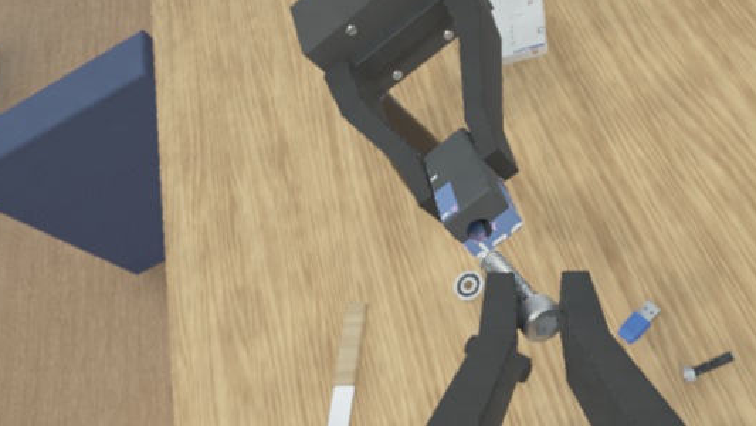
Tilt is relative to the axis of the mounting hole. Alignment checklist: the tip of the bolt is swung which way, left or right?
left
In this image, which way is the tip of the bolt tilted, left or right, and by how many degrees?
Left, 13 degrees
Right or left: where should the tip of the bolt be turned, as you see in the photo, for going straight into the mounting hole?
right
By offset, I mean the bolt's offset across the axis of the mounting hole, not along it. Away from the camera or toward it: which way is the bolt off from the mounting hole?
toward
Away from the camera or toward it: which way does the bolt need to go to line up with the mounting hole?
away
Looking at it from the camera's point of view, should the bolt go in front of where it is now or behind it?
behind
